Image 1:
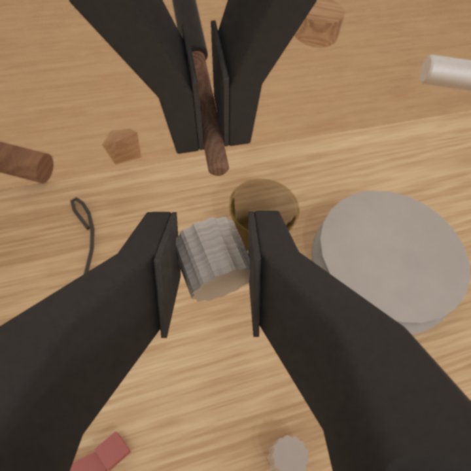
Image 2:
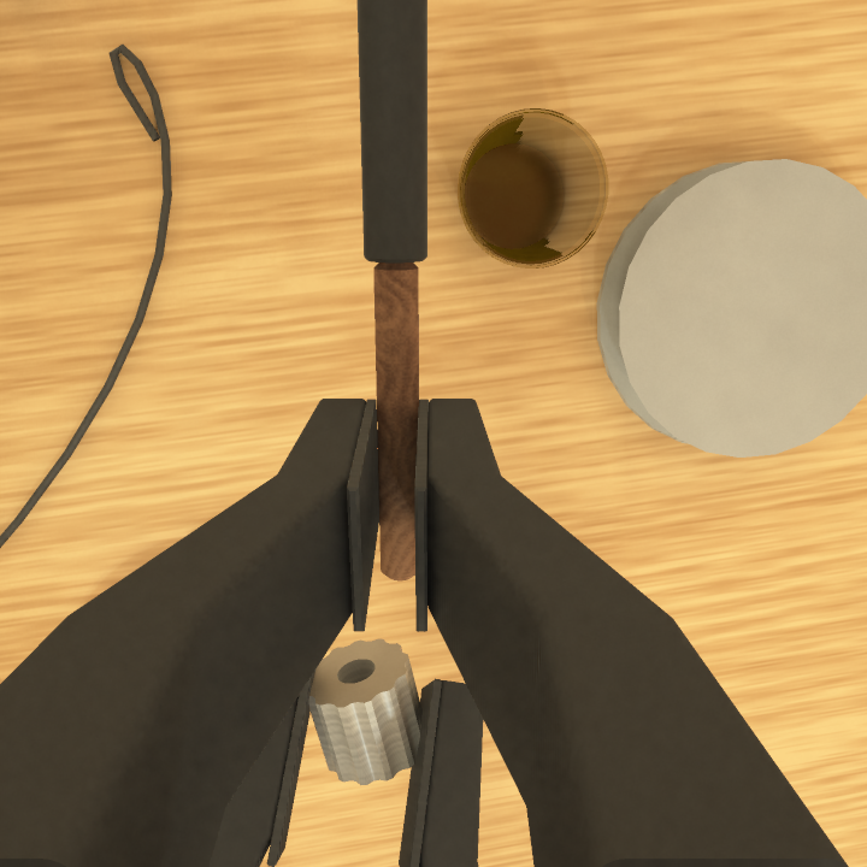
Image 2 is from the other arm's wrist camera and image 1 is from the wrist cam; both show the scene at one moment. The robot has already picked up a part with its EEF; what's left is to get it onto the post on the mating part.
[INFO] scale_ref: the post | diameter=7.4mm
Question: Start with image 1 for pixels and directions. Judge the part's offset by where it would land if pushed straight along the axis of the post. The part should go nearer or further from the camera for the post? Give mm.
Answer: Nearer, 1.5 mm.

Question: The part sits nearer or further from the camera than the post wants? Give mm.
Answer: Further, 1.5 mm.

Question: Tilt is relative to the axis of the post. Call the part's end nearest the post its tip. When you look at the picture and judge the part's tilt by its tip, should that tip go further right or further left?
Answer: The tip should go further right.

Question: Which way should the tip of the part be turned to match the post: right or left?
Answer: Right

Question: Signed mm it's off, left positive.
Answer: 9.2 mm
